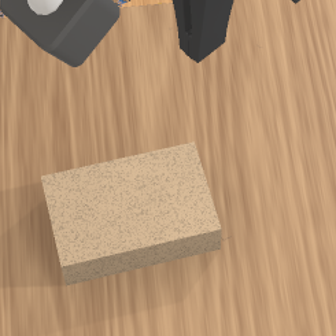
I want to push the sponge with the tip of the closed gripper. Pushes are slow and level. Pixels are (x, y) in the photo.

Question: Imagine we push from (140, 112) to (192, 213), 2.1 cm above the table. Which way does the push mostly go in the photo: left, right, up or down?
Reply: down

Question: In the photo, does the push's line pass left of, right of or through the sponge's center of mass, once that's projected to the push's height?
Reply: Right of it

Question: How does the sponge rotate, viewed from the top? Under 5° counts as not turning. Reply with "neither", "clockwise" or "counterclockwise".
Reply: clockwise
